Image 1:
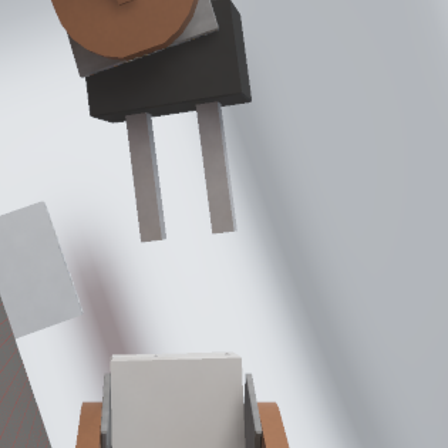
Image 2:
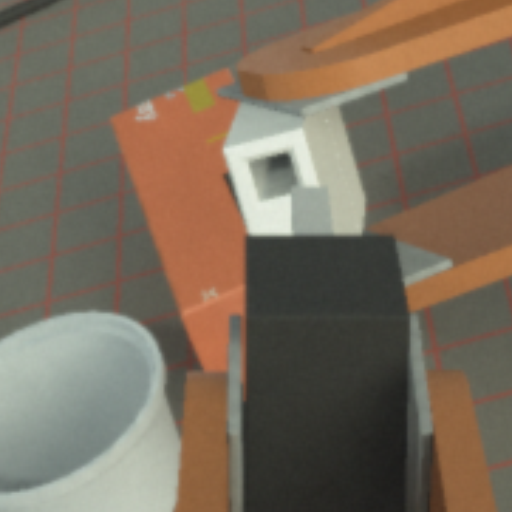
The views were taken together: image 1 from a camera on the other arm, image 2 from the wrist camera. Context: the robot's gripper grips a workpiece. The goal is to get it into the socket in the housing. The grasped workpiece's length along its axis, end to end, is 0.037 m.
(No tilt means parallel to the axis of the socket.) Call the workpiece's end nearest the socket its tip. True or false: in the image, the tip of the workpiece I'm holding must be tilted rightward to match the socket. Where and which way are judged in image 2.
True
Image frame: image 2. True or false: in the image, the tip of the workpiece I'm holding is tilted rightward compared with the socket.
False
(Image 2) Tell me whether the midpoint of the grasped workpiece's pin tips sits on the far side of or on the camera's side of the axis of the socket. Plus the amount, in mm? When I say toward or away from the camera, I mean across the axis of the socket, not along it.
4.5 mm to the camera's side
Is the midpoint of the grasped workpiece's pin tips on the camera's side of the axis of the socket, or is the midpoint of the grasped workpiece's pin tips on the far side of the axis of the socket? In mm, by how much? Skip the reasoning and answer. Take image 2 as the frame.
4.5 mm to the camera's side
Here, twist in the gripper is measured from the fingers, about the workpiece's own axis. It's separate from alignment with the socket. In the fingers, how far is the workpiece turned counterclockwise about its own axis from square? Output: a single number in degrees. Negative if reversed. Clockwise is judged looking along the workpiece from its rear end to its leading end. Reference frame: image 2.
0
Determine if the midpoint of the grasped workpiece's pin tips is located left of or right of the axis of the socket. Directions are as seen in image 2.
right
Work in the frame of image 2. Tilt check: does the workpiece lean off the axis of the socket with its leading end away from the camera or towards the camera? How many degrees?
3 degrees towards
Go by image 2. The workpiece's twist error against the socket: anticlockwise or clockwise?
The twist error is clockwise.
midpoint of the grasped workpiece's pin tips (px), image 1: (189, 236)
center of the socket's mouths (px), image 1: (174, 355)
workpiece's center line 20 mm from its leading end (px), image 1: (173, 116)
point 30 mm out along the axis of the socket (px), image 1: (168, 176)
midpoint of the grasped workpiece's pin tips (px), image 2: (309, 259)
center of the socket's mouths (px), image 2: (288, 229)
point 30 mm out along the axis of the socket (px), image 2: (263, 338)
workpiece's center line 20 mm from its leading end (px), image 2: (317, 357)
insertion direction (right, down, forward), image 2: [0.10, -0.16, 0.98]
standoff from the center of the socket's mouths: 19.3 mm
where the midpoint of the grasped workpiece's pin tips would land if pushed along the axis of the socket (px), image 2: (320, 196)
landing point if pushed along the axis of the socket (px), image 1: (192, 356)
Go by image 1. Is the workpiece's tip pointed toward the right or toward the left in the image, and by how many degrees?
Toward the right, 5°
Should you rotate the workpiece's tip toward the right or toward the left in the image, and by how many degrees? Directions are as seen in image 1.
Toward the left, 5°
